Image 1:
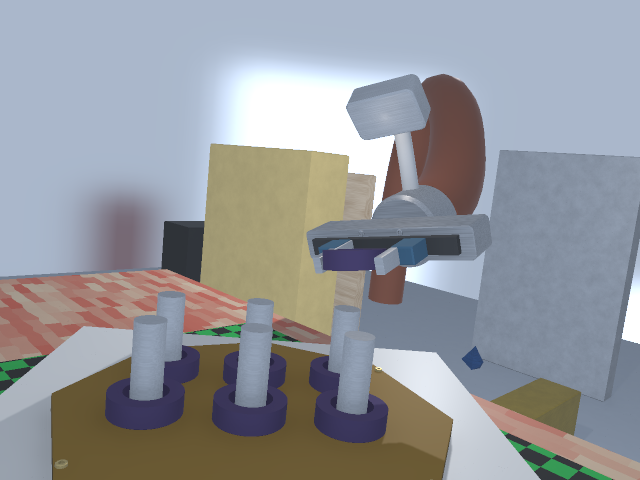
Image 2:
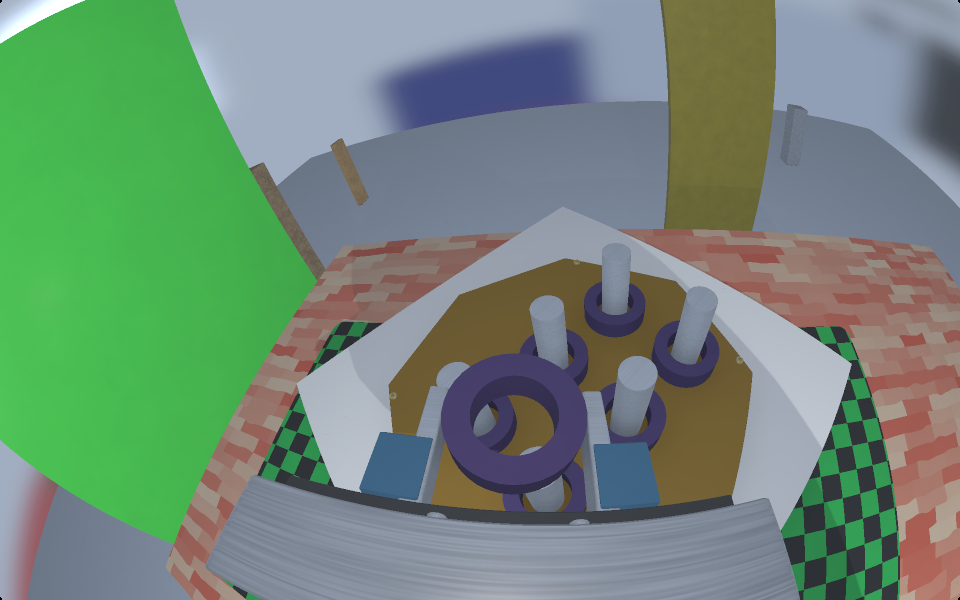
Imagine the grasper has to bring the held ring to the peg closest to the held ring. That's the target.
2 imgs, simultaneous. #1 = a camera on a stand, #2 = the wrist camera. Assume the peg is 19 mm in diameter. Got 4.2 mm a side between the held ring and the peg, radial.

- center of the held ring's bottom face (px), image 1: [354, 268]

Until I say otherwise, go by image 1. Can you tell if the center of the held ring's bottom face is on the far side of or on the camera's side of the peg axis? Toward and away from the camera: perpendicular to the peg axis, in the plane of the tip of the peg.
camera's side

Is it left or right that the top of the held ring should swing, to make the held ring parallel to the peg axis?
right

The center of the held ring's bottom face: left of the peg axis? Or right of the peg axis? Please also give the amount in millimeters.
right, 2 mm
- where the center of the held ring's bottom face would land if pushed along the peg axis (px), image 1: [350, 311]
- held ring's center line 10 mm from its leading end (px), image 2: [514, 418]
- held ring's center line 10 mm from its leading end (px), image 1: [354, 254]
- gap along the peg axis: 31 mm

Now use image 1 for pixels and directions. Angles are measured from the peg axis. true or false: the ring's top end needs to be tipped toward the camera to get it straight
true

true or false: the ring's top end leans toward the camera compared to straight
false
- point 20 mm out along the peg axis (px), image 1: [350, 281]
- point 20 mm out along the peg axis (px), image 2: [531, 451]
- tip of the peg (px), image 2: [537, 467]
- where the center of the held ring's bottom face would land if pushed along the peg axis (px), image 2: [525, 459]
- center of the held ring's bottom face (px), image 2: [513, 430]
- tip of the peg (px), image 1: [347, 308]
